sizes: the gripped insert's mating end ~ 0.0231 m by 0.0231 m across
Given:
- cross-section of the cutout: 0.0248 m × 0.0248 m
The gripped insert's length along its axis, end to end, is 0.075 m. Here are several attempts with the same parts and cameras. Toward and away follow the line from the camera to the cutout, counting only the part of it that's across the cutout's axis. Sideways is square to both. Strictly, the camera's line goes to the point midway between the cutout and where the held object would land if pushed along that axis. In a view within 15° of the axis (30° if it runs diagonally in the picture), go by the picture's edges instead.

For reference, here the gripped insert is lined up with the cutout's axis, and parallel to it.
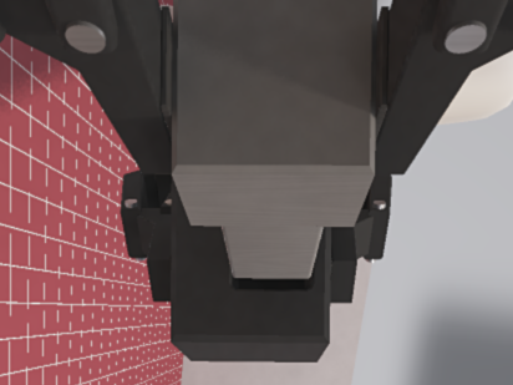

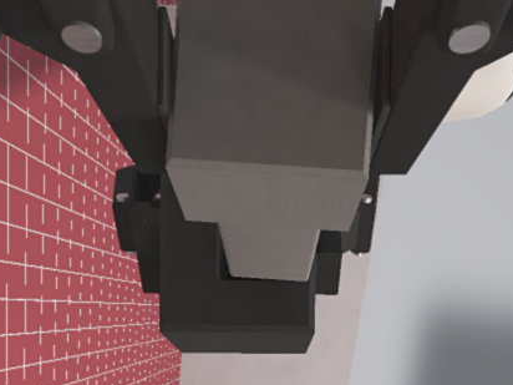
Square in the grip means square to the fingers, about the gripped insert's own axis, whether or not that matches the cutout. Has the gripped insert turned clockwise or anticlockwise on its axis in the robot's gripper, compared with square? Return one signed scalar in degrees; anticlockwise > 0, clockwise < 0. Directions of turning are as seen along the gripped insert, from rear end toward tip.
-4

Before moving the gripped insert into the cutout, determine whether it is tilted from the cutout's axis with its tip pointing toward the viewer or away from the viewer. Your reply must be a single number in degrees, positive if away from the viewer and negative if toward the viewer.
0

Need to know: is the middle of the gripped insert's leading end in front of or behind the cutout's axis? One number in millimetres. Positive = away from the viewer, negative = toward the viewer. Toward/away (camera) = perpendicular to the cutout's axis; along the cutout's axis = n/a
-4.3
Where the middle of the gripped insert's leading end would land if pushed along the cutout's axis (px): (271, 253)
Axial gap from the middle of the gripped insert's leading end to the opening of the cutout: 11.1 mm

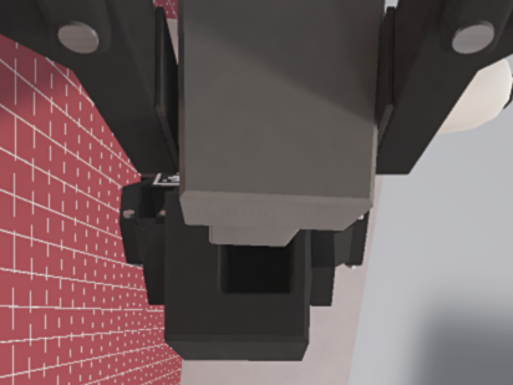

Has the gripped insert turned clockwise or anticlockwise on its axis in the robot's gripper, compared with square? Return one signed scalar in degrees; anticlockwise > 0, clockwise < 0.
-1

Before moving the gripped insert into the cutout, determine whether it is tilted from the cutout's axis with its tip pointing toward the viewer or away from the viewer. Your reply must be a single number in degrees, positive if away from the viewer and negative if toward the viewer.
+11

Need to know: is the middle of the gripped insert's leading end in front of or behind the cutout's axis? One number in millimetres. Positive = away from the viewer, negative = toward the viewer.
+7.0
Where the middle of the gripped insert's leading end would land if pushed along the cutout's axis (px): (251, 235)
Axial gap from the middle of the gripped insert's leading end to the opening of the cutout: 24.3 mm

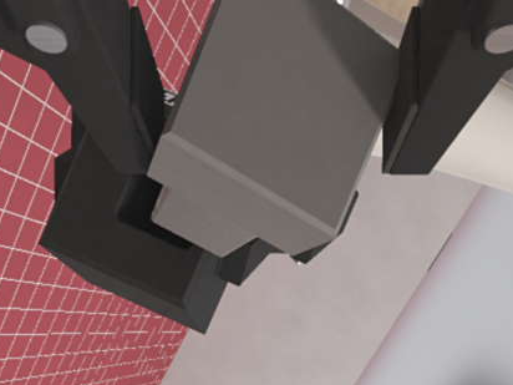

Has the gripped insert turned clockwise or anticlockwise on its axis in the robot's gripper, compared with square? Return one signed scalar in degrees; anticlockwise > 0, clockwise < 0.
-24

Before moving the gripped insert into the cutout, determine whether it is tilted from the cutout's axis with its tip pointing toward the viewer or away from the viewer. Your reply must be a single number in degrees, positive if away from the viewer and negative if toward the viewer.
+16

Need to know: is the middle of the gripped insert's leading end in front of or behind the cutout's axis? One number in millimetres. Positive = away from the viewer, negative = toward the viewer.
-8.4
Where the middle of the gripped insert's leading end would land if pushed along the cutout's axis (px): (204, 211)
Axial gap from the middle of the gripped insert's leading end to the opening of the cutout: 6.2 mm

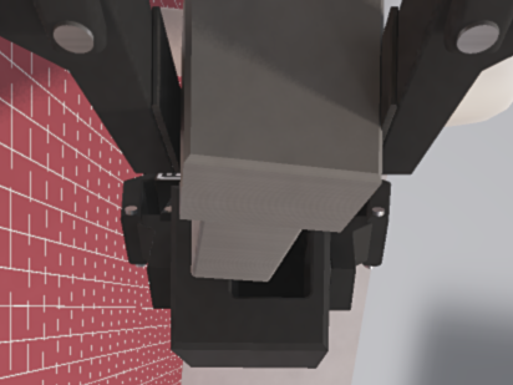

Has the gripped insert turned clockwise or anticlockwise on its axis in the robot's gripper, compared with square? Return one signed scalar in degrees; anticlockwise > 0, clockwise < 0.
0

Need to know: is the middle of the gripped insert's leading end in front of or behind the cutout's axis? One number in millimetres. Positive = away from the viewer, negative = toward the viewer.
+2.8
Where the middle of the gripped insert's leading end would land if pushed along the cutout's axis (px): (233, 251)
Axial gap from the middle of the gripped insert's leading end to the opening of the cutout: 8.9 mm
